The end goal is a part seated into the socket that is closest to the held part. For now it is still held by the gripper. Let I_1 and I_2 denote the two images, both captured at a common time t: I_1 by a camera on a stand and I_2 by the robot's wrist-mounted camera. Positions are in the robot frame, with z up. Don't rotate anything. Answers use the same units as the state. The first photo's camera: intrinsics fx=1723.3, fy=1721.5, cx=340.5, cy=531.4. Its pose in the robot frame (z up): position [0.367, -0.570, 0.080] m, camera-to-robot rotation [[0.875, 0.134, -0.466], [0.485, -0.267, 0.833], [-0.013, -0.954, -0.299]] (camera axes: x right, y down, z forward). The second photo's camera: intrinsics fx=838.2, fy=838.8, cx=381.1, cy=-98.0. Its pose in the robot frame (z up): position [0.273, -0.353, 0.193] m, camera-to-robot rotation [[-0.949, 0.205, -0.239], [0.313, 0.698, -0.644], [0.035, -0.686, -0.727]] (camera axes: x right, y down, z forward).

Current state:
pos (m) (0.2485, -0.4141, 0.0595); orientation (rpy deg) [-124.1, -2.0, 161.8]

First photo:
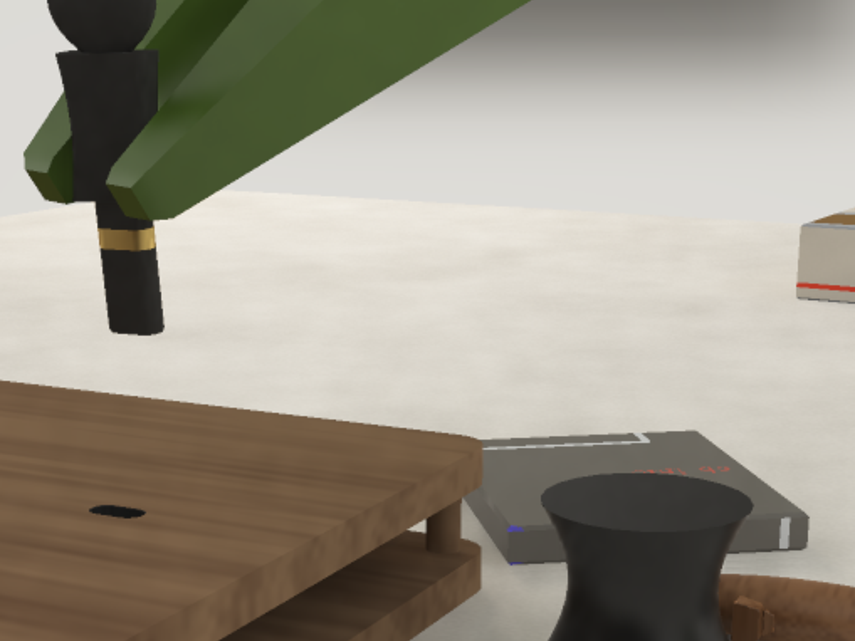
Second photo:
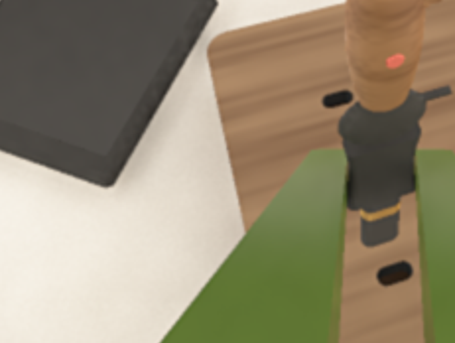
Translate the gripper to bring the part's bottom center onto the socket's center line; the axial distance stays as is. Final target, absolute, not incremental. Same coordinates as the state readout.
(0.2444, -0.4143, 0.0595)
